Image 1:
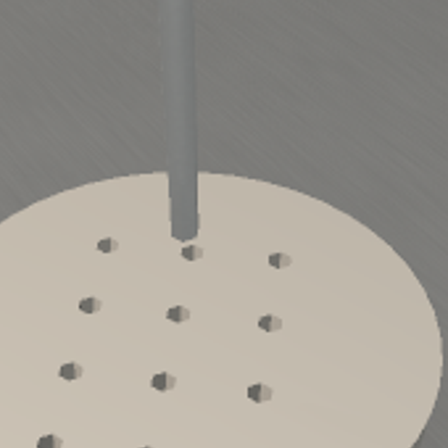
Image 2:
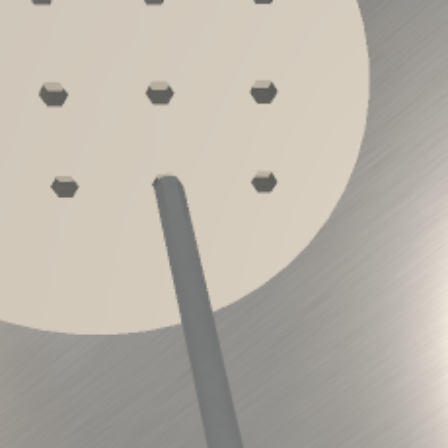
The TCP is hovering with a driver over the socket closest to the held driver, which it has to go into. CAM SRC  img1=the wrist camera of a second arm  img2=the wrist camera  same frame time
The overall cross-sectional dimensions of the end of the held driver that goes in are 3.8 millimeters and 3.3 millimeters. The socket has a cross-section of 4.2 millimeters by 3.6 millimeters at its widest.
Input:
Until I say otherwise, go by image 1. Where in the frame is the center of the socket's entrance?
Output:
[163, 381]
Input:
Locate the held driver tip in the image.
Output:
[185, 233]
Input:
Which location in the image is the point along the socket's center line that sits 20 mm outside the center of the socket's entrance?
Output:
[165, 285]
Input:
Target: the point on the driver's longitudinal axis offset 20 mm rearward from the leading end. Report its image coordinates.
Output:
[180, 105]
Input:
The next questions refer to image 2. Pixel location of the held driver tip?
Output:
[168, 186]
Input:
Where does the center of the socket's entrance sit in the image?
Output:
[159, 93]
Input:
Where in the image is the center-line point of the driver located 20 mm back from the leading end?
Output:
[189, 281]
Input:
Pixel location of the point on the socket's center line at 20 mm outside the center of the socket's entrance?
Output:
[165, 165]
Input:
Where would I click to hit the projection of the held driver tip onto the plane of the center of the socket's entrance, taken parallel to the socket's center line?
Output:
[159, 77]
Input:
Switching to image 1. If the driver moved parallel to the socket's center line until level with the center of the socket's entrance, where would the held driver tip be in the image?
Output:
[179, 384]
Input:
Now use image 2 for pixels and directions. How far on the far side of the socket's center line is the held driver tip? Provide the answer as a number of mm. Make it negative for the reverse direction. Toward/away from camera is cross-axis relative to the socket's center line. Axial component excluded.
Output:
-2.4
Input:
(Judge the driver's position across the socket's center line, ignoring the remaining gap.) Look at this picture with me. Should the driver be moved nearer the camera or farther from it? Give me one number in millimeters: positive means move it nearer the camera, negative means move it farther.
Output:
-2.4 mm
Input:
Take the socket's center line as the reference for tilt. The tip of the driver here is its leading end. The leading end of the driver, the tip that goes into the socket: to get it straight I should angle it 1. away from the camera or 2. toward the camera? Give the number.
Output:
1
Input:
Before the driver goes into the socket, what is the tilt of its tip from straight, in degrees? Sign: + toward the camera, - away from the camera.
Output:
+3°
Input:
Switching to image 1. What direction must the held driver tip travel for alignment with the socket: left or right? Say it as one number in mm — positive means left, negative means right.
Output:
2.4
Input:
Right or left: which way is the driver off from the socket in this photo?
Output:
It's off to the right.
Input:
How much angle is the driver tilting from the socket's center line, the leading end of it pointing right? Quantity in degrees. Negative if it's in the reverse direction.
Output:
3
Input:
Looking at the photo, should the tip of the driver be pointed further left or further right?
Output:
It should be pointed further left.
